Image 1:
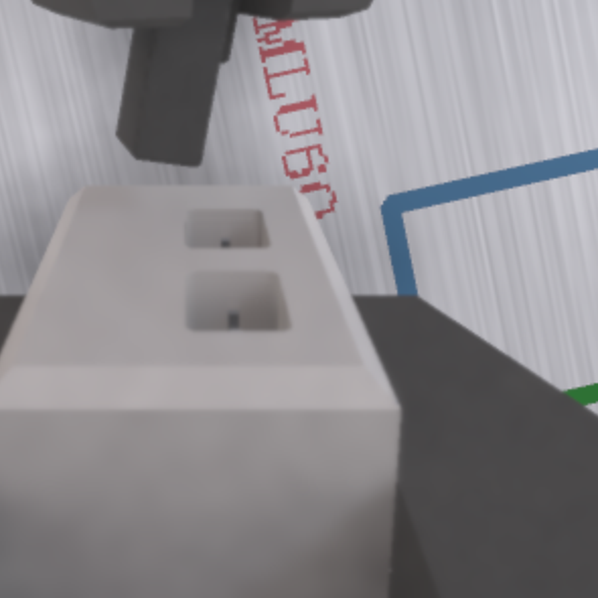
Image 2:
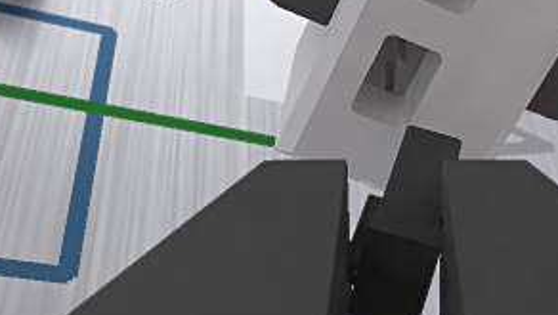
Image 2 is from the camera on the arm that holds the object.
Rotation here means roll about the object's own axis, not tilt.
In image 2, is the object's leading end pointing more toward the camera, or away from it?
away
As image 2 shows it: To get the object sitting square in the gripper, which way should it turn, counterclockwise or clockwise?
counterclockwise
